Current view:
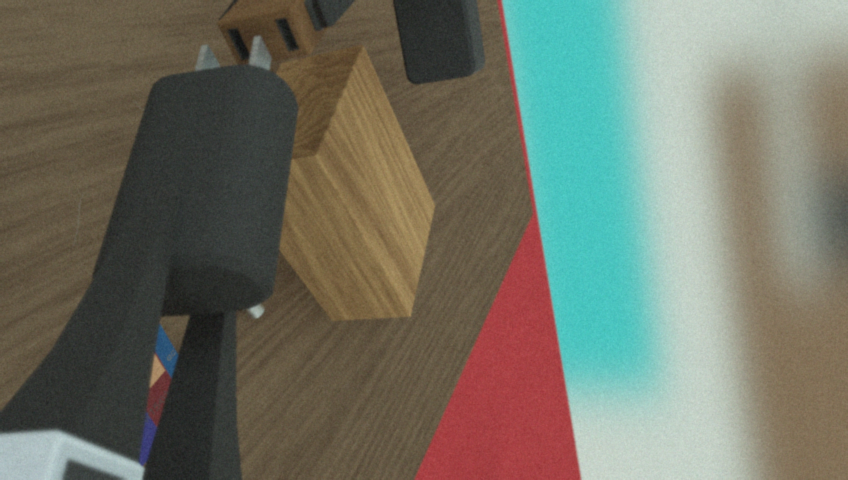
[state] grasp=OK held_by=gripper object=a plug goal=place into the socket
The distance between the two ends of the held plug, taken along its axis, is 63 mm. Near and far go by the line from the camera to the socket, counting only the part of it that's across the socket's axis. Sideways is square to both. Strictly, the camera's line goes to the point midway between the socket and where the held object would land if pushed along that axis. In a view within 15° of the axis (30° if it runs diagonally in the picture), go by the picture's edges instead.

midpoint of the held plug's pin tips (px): [237, 50]
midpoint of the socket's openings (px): [263, 39]
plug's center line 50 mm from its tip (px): [196, 233]
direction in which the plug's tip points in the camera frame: [-0.01, -0.85, 0.53]
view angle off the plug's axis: 43°
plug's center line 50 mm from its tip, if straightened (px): [121, 184]
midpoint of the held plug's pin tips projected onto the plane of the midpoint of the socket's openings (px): [241, 45]

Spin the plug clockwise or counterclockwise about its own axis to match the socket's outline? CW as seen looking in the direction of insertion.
counterclockwise

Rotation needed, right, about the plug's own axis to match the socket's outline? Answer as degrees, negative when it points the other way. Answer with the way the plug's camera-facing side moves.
-7

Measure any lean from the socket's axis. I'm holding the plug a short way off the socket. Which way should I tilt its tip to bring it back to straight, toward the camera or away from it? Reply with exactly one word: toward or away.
away

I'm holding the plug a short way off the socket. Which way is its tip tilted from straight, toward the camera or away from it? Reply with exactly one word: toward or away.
toward

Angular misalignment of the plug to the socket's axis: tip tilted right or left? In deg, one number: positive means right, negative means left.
-18

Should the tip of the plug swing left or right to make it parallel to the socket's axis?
right

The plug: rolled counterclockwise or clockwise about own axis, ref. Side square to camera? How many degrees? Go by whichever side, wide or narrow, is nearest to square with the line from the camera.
counterclockwise, 34°

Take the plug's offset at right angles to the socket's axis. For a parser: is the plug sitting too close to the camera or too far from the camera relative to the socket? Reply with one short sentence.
It is too far from the camera.

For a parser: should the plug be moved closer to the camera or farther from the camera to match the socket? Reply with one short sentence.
It should be moved closer to the camera.
